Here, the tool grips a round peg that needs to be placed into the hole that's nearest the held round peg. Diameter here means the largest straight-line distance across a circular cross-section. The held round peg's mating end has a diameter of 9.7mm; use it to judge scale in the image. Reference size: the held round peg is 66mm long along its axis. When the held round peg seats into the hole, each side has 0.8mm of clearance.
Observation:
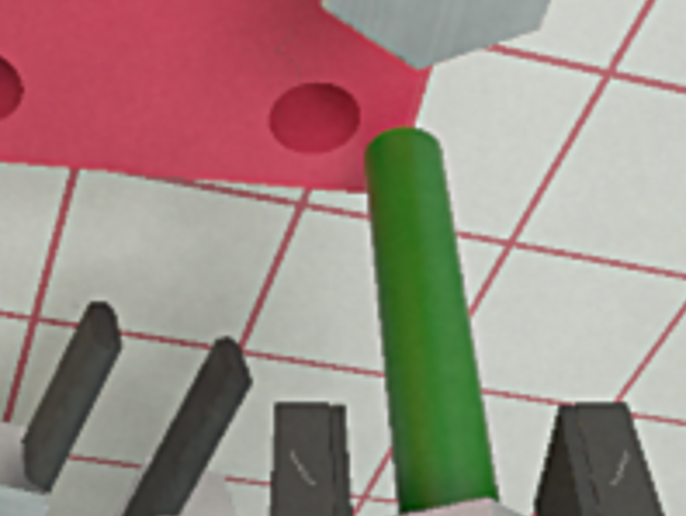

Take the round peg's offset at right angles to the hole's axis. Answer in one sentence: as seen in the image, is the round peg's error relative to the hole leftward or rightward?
Its error is rightward.
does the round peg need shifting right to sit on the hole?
no
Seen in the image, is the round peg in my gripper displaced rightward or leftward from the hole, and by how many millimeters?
Rightward, 9.7 mm
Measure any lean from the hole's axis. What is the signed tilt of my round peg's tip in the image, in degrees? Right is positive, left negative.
3°
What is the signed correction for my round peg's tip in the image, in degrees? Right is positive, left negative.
-3°
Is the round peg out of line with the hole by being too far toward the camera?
No
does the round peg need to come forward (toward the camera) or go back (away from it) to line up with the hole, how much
forward, 5.7 mm
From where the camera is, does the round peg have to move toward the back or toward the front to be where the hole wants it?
front
